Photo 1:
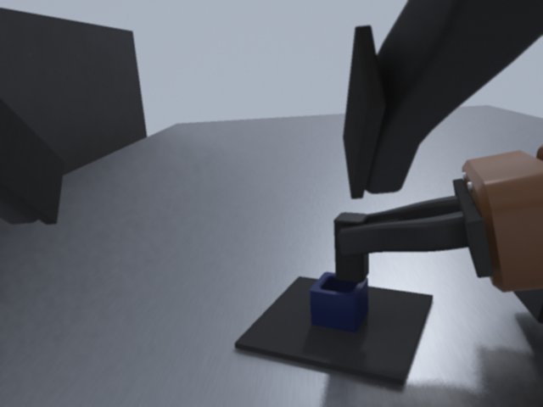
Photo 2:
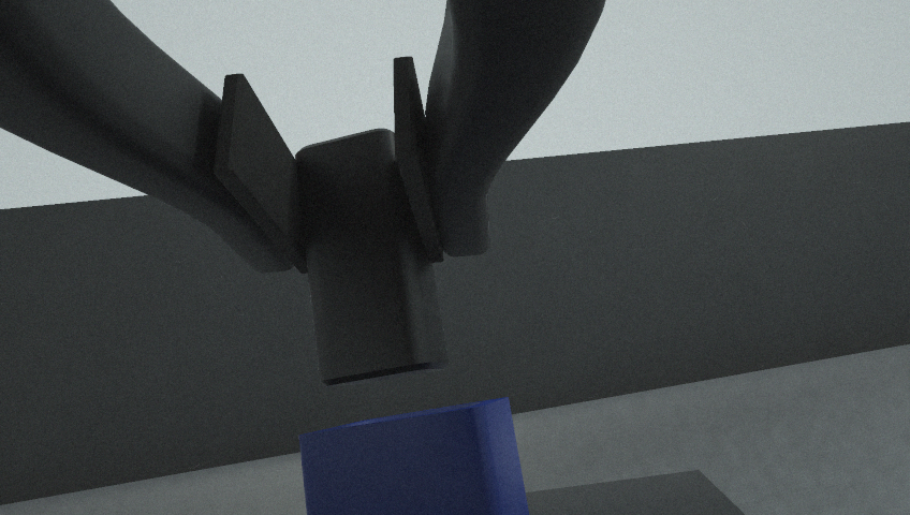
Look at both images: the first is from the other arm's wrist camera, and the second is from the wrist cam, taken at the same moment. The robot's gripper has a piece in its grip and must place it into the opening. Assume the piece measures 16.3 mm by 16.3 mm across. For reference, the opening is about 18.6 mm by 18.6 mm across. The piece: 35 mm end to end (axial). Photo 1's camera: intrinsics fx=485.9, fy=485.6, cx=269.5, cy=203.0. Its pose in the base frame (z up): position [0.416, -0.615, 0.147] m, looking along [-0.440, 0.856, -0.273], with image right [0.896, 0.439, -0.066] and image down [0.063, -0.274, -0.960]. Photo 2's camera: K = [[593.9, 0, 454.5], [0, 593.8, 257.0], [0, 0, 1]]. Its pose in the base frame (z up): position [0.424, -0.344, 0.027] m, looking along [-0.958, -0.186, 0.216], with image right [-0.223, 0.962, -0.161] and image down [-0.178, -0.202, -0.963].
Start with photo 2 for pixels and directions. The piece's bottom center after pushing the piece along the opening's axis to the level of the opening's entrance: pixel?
(393, 418)

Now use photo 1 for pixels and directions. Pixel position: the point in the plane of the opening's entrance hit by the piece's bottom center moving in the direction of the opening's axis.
(352, 286)

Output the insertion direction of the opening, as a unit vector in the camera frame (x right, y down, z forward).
[0.07, 0.96, 0.27]

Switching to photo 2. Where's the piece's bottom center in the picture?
(388, 377)

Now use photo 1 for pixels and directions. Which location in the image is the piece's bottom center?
(352, 276)

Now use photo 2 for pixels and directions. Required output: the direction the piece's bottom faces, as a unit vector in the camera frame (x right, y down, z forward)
[0.16, 0.96, -0.22]

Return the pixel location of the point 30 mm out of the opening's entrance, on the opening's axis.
(387, 231)

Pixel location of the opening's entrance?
(413, 414)

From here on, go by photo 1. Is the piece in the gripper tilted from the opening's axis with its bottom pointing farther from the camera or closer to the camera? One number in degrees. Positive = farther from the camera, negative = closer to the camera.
0

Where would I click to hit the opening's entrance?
(339, 283)

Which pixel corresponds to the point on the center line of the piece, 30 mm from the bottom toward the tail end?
(351, 225)

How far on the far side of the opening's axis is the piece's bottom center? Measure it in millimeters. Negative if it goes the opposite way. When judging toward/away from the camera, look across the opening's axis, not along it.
-3.1

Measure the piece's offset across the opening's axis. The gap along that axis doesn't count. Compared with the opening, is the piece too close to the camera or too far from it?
Too close

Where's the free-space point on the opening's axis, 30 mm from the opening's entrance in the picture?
(337, 234)

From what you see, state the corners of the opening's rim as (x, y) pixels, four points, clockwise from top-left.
(329, 275), (359, 279), (350, 293), (318, 288)

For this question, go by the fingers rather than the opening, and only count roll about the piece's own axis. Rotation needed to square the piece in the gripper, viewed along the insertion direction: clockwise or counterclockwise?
Counterclockwise

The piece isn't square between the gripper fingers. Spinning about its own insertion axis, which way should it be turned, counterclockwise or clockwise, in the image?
counterclockwise

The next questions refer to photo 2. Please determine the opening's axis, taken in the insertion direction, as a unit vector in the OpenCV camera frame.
[0.16, 0.96, -0.22]

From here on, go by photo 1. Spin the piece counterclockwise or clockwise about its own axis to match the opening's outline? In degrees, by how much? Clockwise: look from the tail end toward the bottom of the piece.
clockwise, 1°

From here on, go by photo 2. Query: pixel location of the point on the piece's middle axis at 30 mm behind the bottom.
(362, 185)

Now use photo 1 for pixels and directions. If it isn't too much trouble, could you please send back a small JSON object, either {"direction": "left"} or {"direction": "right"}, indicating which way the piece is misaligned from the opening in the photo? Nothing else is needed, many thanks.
{"direction": "right"}

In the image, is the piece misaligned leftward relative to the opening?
No
